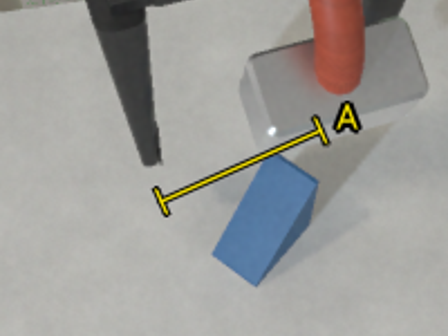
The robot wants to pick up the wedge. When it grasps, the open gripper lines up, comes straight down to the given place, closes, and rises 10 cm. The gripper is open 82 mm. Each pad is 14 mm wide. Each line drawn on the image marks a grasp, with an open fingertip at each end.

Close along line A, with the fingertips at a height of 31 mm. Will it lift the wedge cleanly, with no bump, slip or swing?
No
